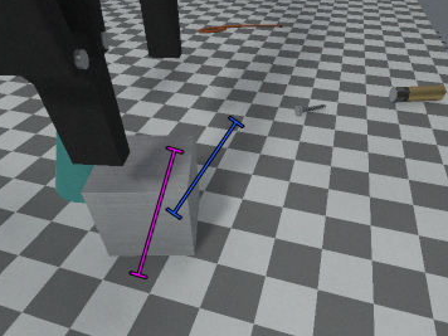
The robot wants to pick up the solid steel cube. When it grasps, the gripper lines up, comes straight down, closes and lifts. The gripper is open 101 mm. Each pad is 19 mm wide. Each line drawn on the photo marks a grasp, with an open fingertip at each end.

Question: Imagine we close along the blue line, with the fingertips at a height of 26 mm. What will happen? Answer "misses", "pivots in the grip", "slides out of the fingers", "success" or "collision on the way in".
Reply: collision on the way in
